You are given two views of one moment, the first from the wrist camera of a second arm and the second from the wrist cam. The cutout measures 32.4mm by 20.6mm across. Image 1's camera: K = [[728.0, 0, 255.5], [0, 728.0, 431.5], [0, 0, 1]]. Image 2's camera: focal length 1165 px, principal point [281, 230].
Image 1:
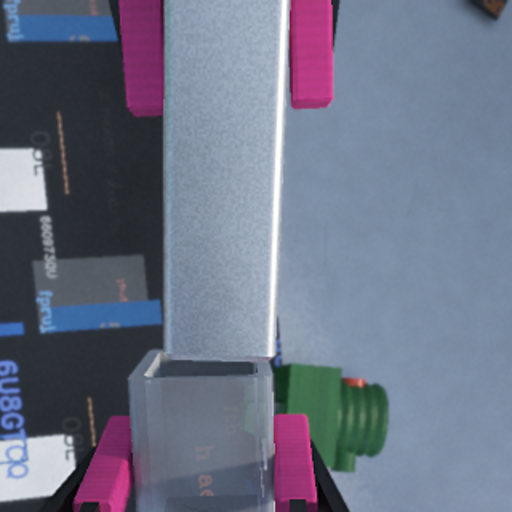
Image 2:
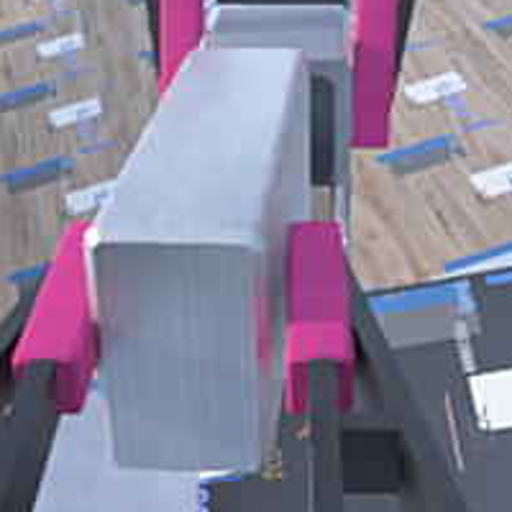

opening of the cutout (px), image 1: [204, 361]
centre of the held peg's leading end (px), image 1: [220, 348]
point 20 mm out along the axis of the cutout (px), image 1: [200, 258]
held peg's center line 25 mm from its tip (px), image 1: [223, 211]
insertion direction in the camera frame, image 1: [0.02, 0.97, 0.26]
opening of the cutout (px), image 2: [273, 168]
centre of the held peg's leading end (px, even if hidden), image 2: [250, 140]
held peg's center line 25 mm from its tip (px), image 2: [230, 202]
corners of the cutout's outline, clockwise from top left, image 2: [207, 75], [336, 75], [334, 256], [214, 255]
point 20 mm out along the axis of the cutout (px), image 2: [267, 219]
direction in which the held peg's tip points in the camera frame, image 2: [0.09, -0.42, 0.90]
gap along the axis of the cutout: 3 mm
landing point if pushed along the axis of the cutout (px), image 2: [251, 132]
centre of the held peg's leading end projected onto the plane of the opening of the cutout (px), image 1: [220, 366]

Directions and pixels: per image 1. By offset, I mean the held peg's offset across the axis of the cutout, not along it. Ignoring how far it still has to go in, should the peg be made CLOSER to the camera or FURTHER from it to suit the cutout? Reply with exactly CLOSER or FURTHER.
FURTHER

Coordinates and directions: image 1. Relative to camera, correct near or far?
Far

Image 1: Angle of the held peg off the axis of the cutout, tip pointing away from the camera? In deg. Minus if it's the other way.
0

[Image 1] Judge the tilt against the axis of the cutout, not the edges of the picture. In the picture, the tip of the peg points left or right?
left

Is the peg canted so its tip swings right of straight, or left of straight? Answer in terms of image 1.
Left

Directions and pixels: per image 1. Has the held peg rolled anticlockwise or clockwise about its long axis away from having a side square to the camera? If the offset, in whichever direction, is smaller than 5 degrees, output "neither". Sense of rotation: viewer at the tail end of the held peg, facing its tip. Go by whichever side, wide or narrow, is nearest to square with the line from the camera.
neither

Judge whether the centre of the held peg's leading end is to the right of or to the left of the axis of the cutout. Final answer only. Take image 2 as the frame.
left

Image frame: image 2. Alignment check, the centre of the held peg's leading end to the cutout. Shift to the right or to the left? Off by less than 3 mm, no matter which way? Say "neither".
right

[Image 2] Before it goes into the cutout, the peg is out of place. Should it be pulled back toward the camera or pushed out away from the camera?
Pushed out

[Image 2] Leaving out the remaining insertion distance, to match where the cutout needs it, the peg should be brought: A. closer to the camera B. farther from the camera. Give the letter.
B
